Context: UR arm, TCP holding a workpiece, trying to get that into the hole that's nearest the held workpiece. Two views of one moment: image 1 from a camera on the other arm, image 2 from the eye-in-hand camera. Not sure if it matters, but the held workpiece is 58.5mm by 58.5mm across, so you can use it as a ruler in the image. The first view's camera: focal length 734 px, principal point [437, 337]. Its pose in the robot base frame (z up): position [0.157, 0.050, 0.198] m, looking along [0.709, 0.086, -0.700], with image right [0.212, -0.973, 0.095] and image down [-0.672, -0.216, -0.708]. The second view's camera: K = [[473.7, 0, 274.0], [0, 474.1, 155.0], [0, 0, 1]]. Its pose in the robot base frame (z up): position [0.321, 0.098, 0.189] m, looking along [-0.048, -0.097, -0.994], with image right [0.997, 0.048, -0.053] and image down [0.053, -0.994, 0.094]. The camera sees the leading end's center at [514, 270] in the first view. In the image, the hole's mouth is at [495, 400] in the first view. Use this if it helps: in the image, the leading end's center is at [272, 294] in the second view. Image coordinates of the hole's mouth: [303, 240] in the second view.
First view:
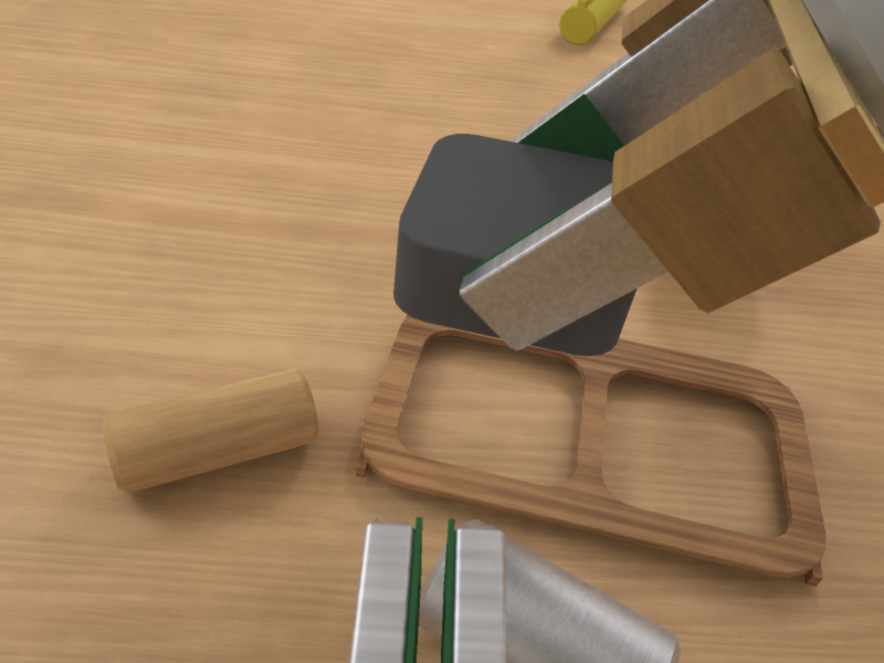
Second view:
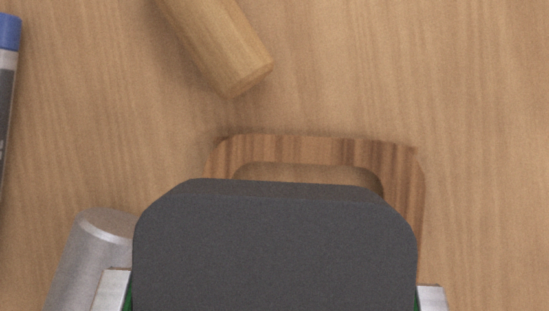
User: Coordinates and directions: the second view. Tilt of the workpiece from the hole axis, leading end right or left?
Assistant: Left
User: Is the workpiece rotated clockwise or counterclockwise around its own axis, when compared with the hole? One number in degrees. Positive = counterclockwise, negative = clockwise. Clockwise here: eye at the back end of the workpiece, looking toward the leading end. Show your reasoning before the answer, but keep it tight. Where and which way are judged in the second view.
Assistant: Across its leading end, its midline runs from [158, 288] to [387, 300]
Matched to the hole, that would run from [158, 288] to [387, 300]
So it's rolled about 0°
=> 0
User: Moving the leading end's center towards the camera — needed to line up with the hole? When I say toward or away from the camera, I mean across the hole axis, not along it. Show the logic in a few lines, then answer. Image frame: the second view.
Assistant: The second view: leading end at [272, 294], hole at [303, 240]
The first view: leading end at [514, 270], hole at [495, 400]
Let g be the gap along the axis, d the offset away from the second view's camera, and s the offset to the right in the second view
s ≈ -8.6 mm
In the second view it looks 13.4 mm out along the axis: 0.27 g + 0.96 d + 0.08 s = 13.4
In the first view it looks 35.9 mm out along the axis: 0.66 g + 0.01 d + 0.75 s = 35.9
Solving: g = 64.2 mm, d = -3.4 mm
=> No
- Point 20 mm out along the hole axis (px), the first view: [504, 361]
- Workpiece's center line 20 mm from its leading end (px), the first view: [528, 208]
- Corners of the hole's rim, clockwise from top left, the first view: [429, 324], [587, 359], [575, 493], [388, 449]
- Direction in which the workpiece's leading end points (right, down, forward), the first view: [-0.10, 0.73, 0.67]
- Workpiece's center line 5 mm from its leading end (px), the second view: [272, 302]
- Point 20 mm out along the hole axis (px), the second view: [303, 256]
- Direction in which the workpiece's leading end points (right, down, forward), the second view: [0.01, -0.10, 1.00]
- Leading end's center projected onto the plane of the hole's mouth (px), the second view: [281, 231]
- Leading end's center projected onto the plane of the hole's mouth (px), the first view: [482, 417]
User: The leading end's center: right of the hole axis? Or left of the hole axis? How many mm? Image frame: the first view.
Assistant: Left, 3.1 mm
